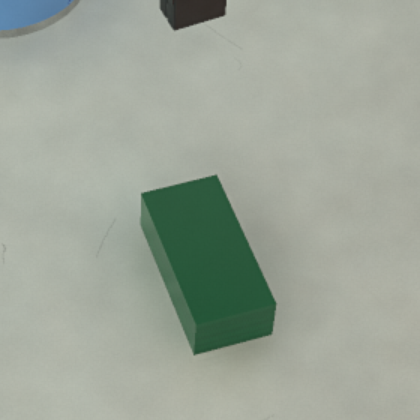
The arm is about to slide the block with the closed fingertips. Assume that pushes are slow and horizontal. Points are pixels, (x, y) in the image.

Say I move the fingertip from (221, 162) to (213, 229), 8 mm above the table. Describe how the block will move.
It slides along with almost no turn.
